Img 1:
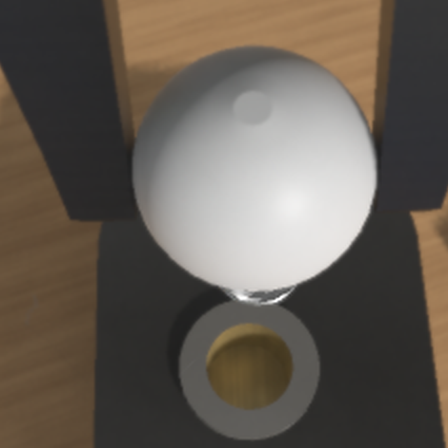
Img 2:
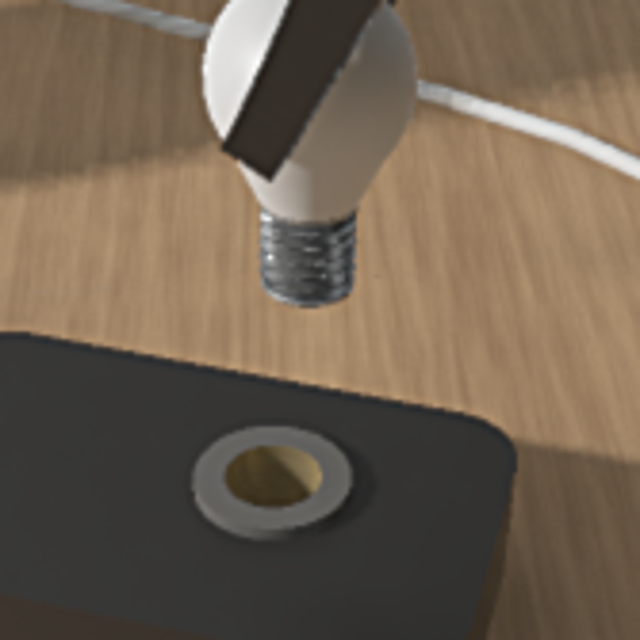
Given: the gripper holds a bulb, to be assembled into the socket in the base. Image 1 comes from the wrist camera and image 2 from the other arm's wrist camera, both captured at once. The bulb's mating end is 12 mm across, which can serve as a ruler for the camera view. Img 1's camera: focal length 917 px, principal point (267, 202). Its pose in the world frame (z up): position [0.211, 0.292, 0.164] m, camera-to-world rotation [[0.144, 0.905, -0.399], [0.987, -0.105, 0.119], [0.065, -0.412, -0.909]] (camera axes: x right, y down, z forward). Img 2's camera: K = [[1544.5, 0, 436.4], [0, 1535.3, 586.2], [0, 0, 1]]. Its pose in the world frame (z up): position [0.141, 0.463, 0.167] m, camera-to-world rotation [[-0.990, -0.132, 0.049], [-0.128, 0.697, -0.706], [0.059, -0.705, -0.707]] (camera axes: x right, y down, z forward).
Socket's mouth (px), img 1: (249, 365)
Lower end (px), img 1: (257, 262)
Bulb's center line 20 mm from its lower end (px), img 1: (255, 195)
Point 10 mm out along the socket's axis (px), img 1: (253, 348)
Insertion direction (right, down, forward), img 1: [-0.07, 0.41, 0.91]
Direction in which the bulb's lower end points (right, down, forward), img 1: [0.00, 0.41, 0.91]
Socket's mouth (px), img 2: (272, 475)
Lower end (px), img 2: (307, 285)
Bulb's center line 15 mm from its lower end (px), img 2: (309, 173)
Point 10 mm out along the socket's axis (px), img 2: (271, 419)
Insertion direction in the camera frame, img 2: [-0.06, 0.70, 0.71]
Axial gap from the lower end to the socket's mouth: 32.4 mm
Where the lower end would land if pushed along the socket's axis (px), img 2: (307, 480)
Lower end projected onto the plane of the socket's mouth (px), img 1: (246, 335)
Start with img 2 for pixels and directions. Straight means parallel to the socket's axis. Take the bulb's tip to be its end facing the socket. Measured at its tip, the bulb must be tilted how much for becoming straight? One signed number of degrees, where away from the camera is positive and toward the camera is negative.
+3.6°
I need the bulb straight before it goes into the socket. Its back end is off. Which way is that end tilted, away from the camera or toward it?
Away from the camera.
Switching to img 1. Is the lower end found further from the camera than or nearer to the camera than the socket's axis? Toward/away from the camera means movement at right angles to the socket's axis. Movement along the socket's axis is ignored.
Further
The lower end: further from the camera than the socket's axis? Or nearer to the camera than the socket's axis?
Further
